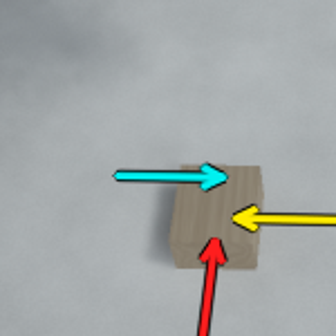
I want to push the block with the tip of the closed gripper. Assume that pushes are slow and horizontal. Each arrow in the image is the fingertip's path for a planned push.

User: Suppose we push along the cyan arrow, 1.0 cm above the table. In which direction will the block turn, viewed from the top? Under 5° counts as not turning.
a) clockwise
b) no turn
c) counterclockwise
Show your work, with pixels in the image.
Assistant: The push goes from (118, 175) to (222, 177).
In the image, it goes mostly right.
The center of mass is at (218, 216). Projected to the push's height, it's at (217, 212).
The push's line passes above the center of mass.
Pushing right, above the center of mass, turns it clockwise.
Answer: a
